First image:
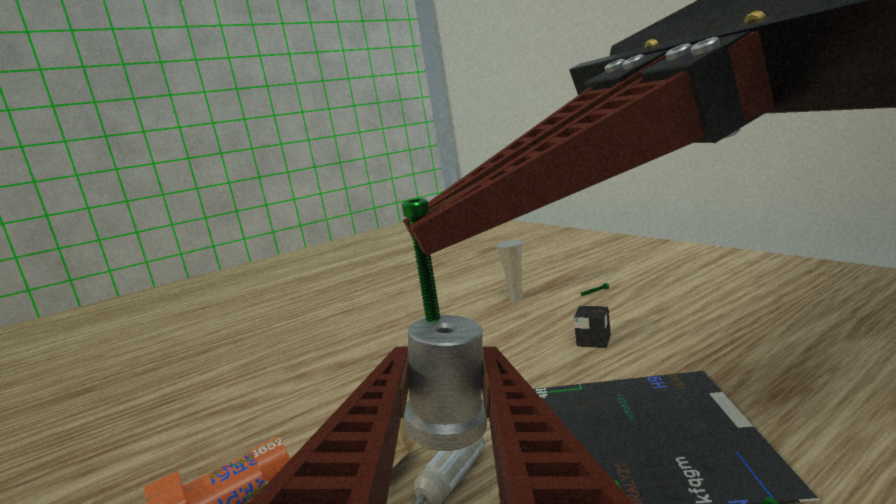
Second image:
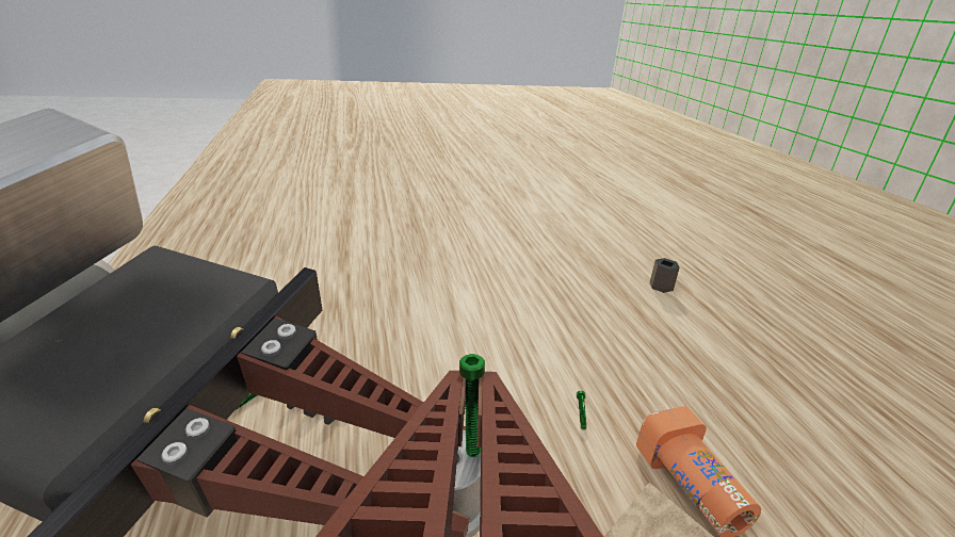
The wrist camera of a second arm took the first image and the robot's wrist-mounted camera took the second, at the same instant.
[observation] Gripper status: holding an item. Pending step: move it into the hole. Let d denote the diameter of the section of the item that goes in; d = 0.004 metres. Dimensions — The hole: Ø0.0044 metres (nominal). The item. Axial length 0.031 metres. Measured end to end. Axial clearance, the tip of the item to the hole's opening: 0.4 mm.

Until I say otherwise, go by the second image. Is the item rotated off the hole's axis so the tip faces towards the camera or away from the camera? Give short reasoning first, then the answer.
If it were straight, the item would be seen about 33° from end-on
It's seen about 41° from end-on
Its rear end leans 41 - 33 = 8° away from the camera, so its tip points towards the camera
Answer: towards
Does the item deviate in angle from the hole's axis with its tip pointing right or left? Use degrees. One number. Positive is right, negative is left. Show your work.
Tip at [473, 451]
30 mm back along its center line: [472, 362]
If it were straight, that would be at [476, 376]
The difference has a component of 3.8 px left
At about 4.26 px/mm, that's 3.8 / 4.26 = 0.9 mm
Its rear end leans asin(0.9 / 30) = 2° that way, so its tip points right
Answer: 2
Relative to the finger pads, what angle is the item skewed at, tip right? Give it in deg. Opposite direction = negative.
2
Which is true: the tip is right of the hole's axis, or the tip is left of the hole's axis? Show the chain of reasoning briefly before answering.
Tip at [473, 451], hole at [451, 456]
Gap along the axis ≈ 0.4 mm
Pushed straight in, it lands at [473, 452]
Its miss has a component of 21.7 px right
Scale that way ≈ 3.77 px/mm
Offset = 21.7 / 3.77 = 5.8 mm
Answer: right
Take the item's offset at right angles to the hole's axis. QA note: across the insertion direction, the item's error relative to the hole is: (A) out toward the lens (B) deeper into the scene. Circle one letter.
B
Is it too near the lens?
No
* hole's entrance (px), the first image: [445, 328]
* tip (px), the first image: [433, 318]
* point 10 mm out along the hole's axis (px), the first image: [445, 288]
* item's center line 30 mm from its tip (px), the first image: [414, 203]
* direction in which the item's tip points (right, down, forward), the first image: [0.13, 0.95, 0.29]
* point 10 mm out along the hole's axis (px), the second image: [451, 434]
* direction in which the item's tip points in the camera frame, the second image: [0.00, 0.88, 0.47]
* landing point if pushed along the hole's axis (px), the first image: [433, 320]
